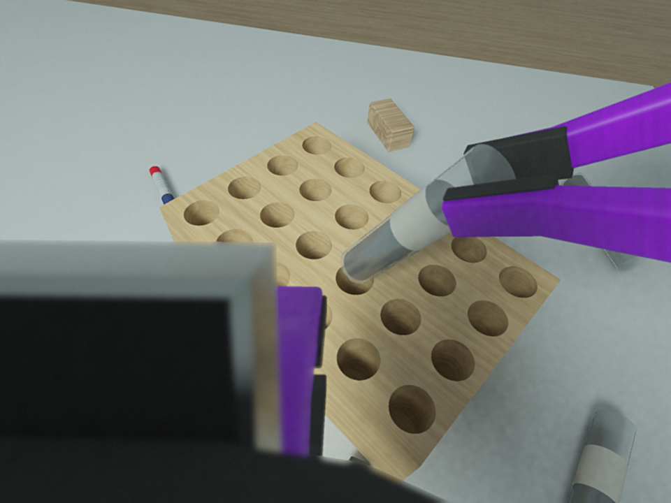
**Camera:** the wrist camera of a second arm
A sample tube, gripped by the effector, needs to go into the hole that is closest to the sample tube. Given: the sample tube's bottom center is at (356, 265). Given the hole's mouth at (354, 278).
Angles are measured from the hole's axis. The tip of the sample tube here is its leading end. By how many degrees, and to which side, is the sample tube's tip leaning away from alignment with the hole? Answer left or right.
26 degrees, left
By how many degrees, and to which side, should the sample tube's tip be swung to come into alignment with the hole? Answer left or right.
26 degrees, right
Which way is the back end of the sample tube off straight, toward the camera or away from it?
Toward the camera, by 8°.
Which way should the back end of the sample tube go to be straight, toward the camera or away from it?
Away from the camera, by 8°.
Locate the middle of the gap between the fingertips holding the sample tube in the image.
(462, 189)
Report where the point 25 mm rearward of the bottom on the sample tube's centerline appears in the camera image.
(381, 248)
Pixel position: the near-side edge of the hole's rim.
(352, 294)
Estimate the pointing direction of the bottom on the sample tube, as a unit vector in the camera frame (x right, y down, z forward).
[-0.45, 0.37, 0.81]
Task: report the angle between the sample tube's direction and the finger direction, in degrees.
30
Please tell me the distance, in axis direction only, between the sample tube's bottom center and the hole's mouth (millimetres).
13.0
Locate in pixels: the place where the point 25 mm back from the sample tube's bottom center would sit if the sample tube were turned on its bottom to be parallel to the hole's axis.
(361, 237)
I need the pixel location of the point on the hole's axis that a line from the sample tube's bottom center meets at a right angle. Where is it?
(356, 265)
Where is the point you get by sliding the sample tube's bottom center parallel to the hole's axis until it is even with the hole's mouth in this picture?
(354, 278)
